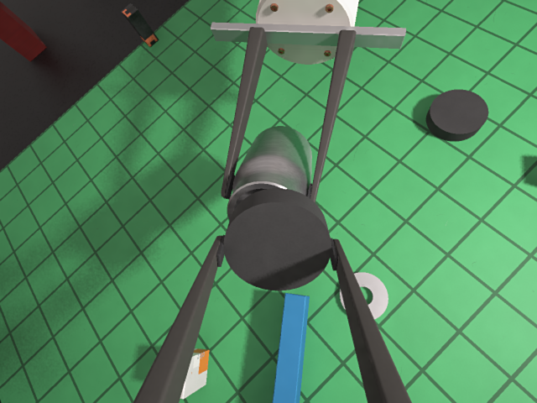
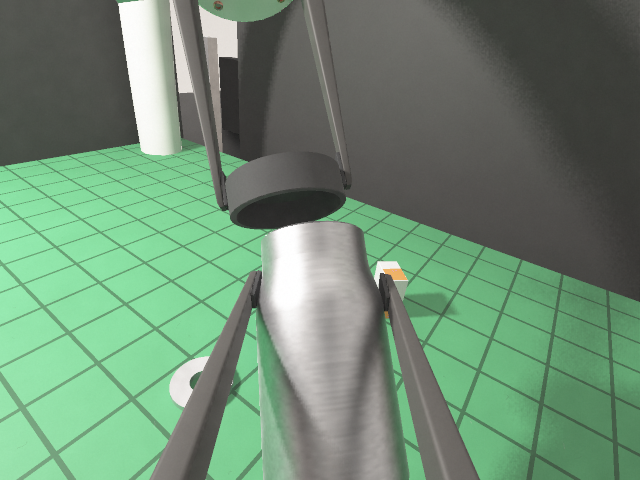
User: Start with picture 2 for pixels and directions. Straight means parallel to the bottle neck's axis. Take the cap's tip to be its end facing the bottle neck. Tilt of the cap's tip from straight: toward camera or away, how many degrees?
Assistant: Away, 4°
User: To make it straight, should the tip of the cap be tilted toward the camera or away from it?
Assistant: The tip should be tilted 4° toward the camera.
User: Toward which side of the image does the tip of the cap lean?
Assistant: Right
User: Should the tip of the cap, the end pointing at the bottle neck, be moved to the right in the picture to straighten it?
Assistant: No
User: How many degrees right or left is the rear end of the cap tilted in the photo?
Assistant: 6° left.
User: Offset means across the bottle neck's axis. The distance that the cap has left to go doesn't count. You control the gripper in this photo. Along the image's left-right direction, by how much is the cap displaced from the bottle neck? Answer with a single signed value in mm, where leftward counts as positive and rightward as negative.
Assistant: +8.2 mm
